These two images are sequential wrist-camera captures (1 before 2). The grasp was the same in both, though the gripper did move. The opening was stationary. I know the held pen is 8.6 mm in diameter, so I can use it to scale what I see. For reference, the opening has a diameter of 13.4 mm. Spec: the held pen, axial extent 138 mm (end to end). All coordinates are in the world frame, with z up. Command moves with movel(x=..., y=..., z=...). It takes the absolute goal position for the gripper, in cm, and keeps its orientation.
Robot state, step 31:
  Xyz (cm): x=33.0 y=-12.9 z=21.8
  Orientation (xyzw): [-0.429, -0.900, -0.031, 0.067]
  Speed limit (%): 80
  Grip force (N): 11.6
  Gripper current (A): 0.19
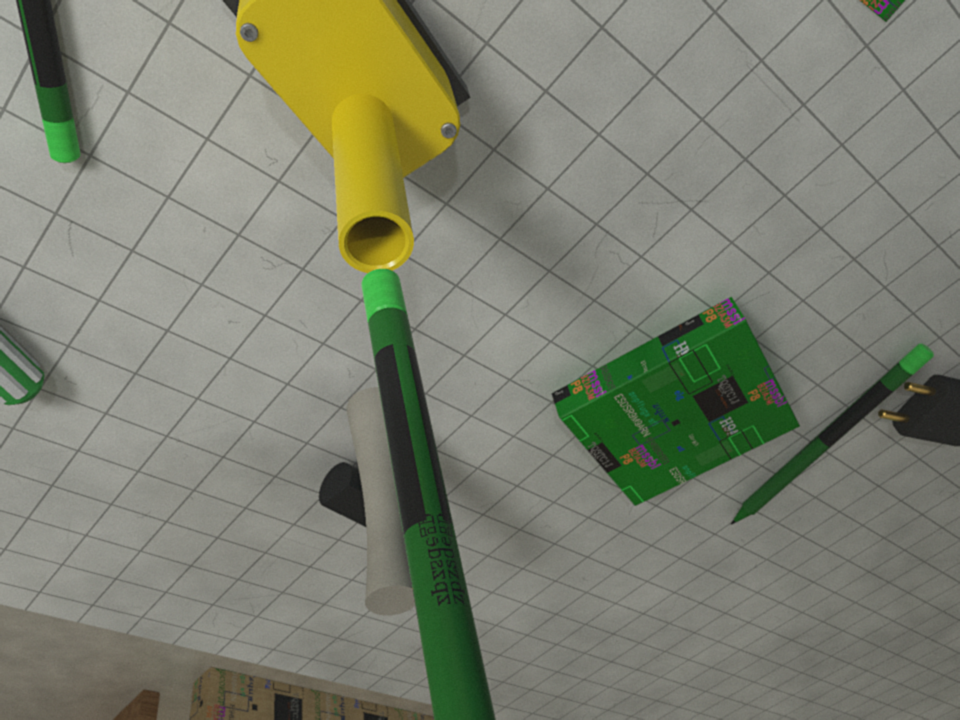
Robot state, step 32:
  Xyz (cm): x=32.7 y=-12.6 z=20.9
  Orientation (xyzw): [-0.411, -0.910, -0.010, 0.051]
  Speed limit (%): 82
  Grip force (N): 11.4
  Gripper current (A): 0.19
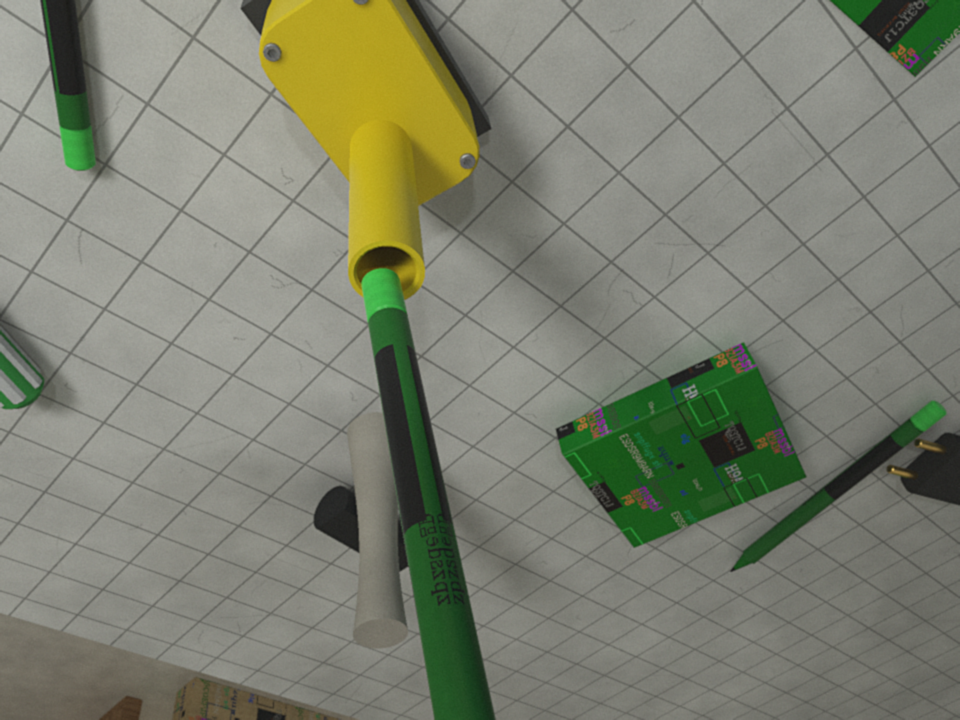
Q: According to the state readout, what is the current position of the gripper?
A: x=32.7 y=-12.6 z=20.9
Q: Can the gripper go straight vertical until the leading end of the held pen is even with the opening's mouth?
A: movel(x=32.7, y=-12.6, z=20.7)
